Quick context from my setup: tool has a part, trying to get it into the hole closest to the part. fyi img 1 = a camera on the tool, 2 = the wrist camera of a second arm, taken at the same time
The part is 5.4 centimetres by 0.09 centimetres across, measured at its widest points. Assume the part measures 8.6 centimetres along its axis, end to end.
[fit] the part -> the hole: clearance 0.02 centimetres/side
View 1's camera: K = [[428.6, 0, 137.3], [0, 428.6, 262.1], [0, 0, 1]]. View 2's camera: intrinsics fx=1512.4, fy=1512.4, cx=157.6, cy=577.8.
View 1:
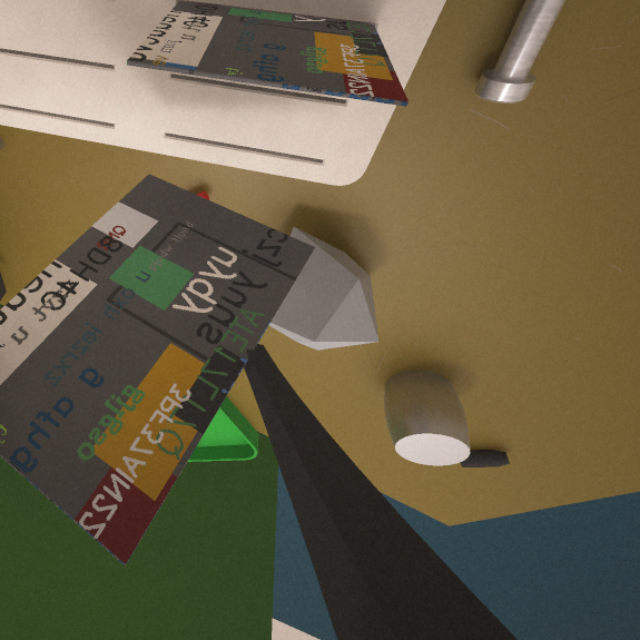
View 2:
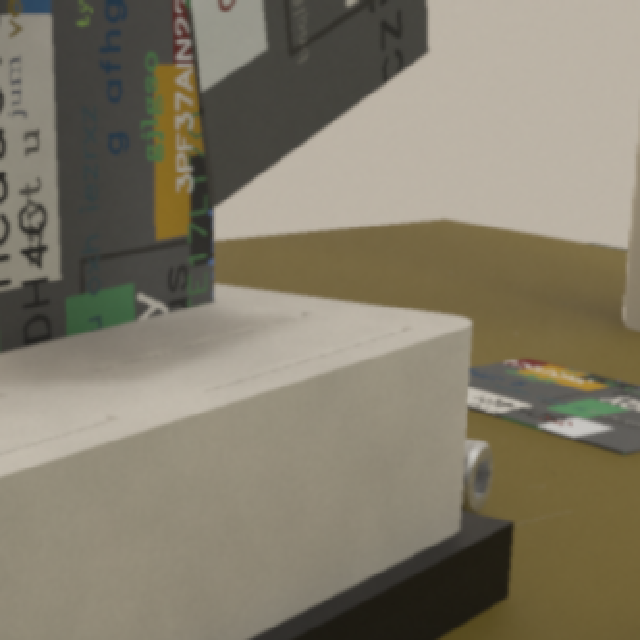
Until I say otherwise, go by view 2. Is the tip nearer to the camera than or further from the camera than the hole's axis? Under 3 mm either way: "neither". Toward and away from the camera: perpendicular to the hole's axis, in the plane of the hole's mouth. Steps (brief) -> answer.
View 2: tip at (326, 125), hole at (312, 356)
View 1: tip at (225, 208), hole at (241, 148)
Let g be the gap along the axis, d the offset away from view 2's camera, and s the offset to the right in view 2
s ≈ 1.2 mm
In view 2 it looks 32.7 mm out along the axis: 0.98 g + 0.22 d = 32.7
In view 1 it looks -0.9 mm across the axis (right is positive): 0.84 d + 0.54 s = -0.9
Solving: g = 33.8 mm, d = -1.8 mm
=> neither
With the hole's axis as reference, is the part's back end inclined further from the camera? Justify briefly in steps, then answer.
If it were straight, the part would be seen about 86° from end-on
It's seen about 66° from end-on
Its back end leans 86 - 66 = 20° nearer to the camera, so its tip points further from the camera
=> no
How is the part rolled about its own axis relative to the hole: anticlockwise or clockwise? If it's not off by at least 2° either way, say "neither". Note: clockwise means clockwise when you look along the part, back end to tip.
neither
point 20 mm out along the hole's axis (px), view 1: (235, 178)
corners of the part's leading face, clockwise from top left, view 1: (153, 175), (310, 244), (309, 246), (153, 177)
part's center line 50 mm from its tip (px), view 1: (123, 328)
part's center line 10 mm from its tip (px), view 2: (322, 57)
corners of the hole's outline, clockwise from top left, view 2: (203, 387), (400, 328), (406, 329), (210, 389)
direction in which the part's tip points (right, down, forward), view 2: [0.14, 0.76, 0.64]
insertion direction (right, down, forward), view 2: [0.01, 0.93, 0.35]
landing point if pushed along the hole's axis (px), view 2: (320, 358)
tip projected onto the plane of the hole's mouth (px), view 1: (237, 153)
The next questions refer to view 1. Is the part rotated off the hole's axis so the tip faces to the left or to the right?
right
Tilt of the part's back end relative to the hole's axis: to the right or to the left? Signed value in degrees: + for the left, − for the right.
+20
